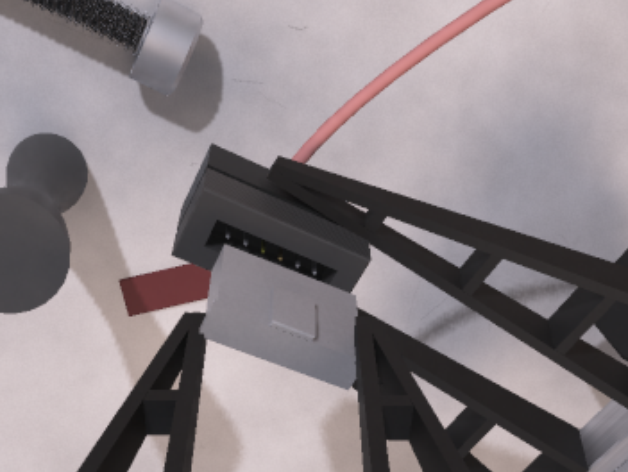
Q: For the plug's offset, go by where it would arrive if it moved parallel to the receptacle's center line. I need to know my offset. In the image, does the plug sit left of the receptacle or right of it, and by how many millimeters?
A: Right of it, 2.9 mm
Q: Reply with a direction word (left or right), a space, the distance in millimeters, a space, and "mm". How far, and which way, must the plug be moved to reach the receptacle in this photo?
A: left 2.9 mm
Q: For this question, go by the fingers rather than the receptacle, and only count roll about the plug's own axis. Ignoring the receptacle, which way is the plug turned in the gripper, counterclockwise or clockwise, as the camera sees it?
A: It's turned clockwise in the gripper.
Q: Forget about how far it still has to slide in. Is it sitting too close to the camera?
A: Yes
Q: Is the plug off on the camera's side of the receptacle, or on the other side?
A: the camera's side
